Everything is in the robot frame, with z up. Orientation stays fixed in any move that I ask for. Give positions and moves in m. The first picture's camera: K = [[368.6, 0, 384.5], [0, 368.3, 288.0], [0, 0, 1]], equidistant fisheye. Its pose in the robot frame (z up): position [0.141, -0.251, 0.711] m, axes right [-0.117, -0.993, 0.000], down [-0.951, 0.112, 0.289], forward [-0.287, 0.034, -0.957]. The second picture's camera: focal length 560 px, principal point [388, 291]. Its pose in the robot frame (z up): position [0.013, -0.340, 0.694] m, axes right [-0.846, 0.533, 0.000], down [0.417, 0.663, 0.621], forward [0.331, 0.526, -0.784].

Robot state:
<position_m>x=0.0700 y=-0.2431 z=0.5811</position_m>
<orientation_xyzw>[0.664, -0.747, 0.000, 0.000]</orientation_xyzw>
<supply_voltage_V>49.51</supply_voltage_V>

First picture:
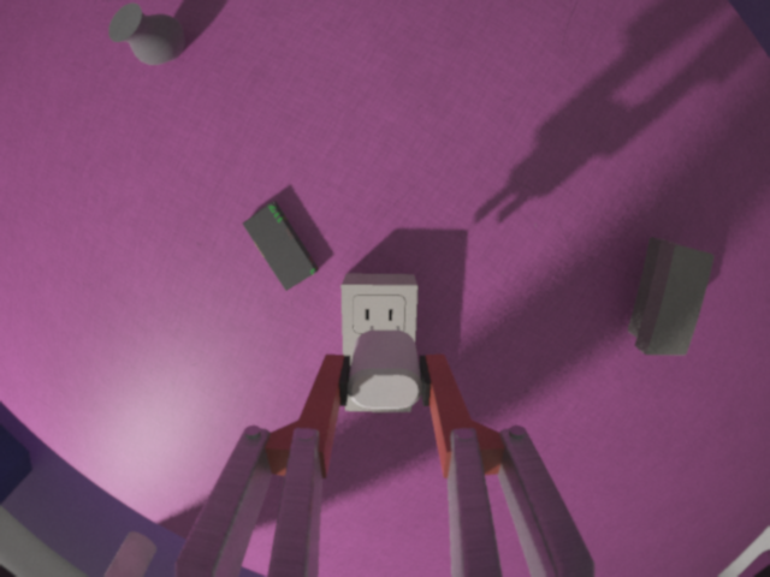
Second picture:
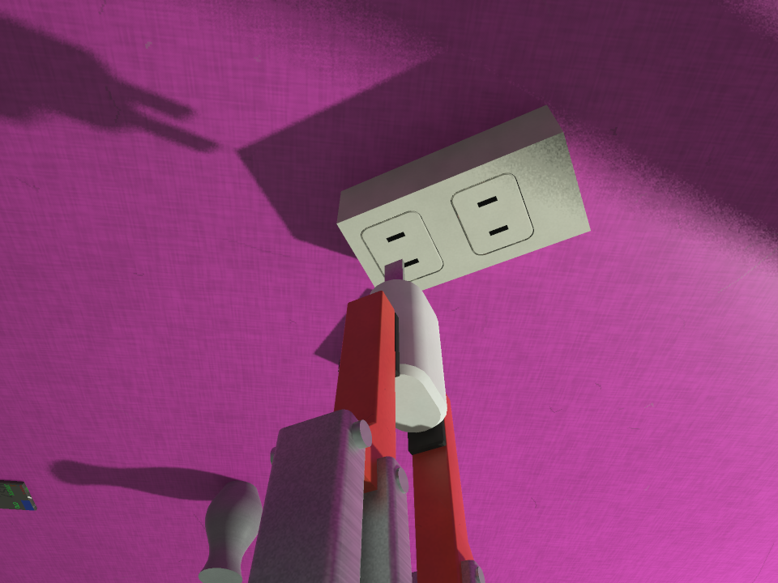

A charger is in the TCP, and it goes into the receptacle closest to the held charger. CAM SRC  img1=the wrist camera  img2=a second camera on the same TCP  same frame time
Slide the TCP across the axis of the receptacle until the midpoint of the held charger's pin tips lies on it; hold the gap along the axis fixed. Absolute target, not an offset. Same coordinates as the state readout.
x=0.0713 y=-0.2399 z=0.5811

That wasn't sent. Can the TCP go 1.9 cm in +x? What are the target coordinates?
x=0.0890 y=-0.2431 z=0.5811
